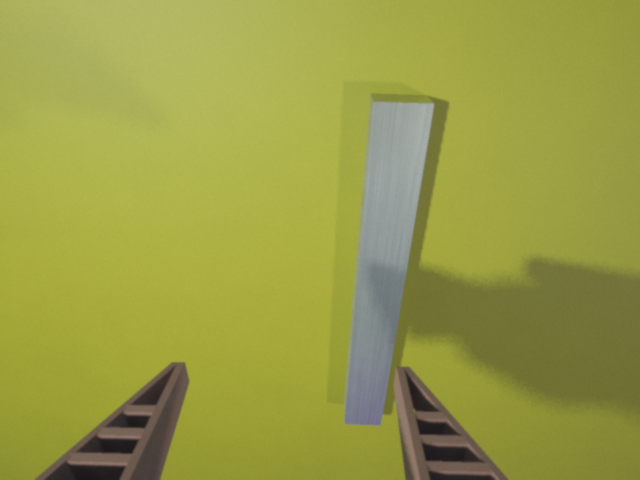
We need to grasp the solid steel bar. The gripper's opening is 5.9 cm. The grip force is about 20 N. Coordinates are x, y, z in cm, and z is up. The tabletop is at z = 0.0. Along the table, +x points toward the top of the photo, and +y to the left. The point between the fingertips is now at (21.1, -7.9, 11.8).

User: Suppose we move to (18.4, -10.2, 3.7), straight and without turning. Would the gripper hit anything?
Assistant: No.

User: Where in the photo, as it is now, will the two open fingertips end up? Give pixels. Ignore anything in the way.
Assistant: (293, 277) and (415, 279)

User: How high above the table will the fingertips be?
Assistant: 3.7 cm

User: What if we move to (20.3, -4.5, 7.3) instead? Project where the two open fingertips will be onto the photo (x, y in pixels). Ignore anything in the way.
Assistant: (137, 293) and (289, 295)

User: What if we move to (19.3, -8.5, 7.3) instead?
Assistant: (242, 313) and (390, 316)
